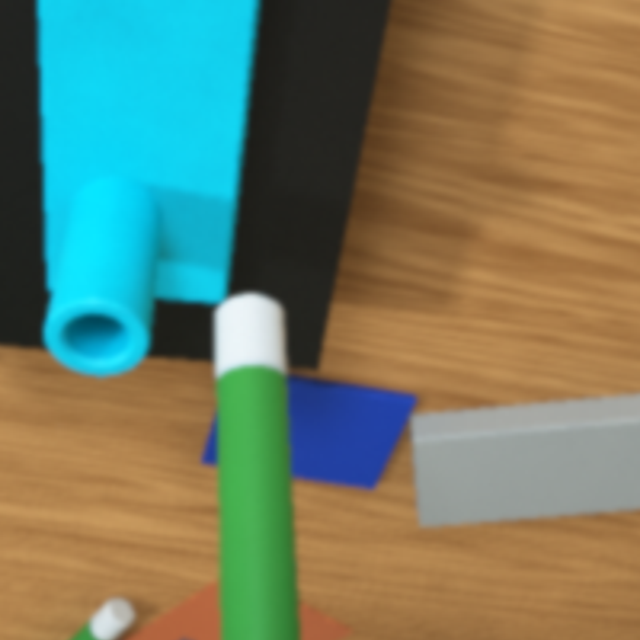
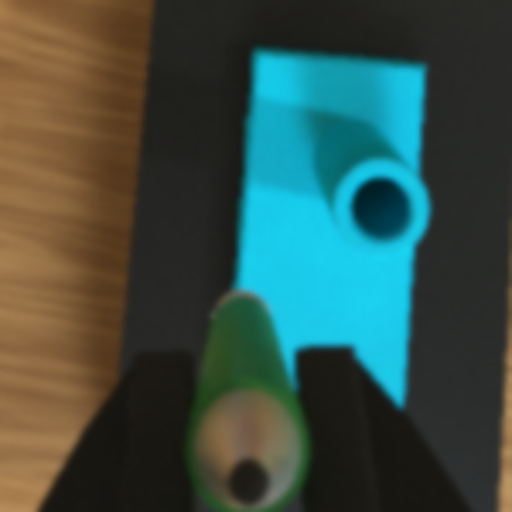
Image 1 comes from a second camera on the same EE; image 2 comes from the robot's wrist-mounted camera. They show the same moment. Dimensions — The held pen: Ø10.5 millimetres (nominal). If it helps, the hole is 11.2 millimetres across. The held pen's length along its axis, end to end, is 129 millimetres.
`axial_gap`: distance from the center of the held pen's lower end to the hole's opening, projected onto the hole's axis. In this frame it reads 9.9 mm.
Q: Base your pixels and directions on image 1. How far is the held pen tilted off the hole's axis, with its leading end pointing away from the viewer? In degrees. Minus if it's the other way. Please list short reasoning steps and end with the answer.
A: Leading end at x=249, y=310
30 mm back along its center line: x=255, y=487
If it were straight, that would be at x=246, y=457
The difference has a component of 35.0 px away from the viewer
At about 4.73 px/mm, that's 35.0 / 4.73 = 7.4 mm
Its back end leans asin(7.4 / 30) = 14° that way, so its leading end points toward the viewer
=> -14

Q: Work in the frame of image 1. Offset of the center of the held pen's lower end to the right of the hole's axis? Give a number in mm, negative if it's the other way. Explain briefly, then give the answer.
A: Leading end at x=249, y=310, hole at x=96, y=340
Gap along the axis ≈ 9.9 mm
Pushed straight in, it lands at x=249, y=269
Its miss has a component of 145.5 px to the right
Scale that way ≈ 6.01 px/mm
Offset = 145.5 / 6.01 = 24.2 mm
=> 24.2

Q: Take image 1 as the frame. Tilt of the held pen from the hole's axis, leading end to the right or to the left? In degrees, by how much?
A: left, 4°

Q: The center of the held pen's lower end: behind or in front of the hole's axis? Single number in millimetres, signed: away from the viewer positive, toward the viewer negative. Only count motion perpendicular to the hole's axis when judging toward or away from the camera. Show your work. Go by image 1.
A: Image 1: leading end at x=249, y=310, hole at x=96, y=340
Image 2: leading end at x=242, y=323, hole at x=380, y=208
Let g be the gap along the axis, d the offset away from image 1's camera, and s the offset to the right in image 1
s ≈ 24.2 mm
In image 1 it looks -8.3 mm out along the axis: 0.69 g + 0.72 d - 0.07 s = -8.3
In image 2 it looks 3.5 mm out along the axis: 0.3 g - 0.76 d - 0.58 s = 3.5
Solving: g = 10.3 mm, d = -19.0 mm
=> -19.0
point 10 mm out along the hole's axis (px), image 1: x=90, y=381
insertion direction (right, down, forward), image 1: [0.01, -0.67, 0.74]
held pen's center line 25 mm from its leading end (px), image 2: x=243, y=338
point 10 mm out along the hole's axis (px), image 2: x=390, y=223
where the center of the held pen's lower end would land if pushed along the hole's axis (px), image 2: x=239, y=302

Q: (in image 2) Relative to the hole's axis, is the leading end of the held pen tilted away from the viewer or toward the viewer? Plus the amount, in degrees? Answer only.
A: away, 15°

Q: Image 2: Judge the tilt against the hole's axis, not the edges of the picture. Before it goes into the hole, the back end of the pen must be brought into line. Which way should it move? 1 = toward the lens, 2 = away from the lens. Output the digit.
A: 2
